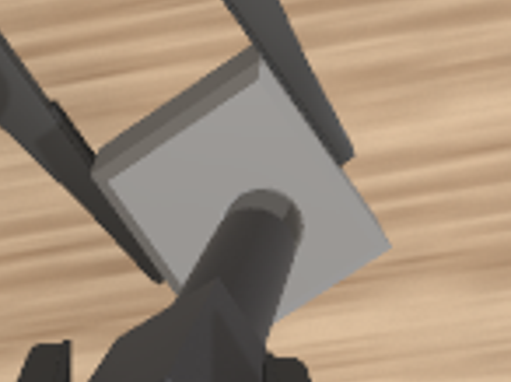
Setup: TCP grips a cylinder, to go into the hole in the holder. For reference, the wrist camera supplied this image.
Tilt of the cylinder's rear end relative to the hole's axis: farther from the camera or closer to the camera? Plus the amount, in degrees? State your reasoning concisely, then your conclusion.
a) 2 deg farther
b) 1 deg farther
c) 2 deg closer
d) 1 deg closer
Tip at [254, 245]
30 mm back along its center line: [222, 315]
If it were straight, that would be at [267, 319]
The difference has a component of 9.8 px closer to the camera
At about 8.0 px/mm, that's 9.8 / 8.0 = 1.2 mm
Its rear end leans asin(1.2 / 30) = 2° that way, so its tip points farther from the camera
So: c

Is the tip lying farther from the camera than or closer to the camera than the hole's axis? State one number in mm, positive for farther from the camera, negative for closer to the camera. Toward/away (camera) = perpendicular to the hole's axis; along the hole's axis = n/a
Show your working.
Tip at [254, 245], hole at [261, 227]
Gap along the axis ≈ 23.6 mm
Pushed straight in, it lands at [247, 202]
Its miss has a component of 27.4 px closer to the camera
Scale that way ≈ 5.98 px/mm
Offset = 27.4 / 5.98 = 4.6 mm
So: -4.6

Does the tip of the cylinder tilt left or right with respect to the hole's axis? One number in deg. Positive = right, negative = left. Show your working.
Tip at [254, 245]
30 mm back along its center line: [222, 315]
If it were straight, that would be at [267, 319]
The difference has a component of 43.8 px left
At about 8.29 px/mm, that's 43.8 / 8.29 = 5.3 mm
Its rear end leans asin(5.3 / 30) = 10° that way, so its tip points right
So: 10
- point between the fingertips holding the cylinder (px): [166, 370]
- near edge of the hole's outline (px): [254, 190]
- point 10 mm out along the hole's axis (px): [265, 245]
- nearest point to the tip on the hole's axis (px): [271, 274]
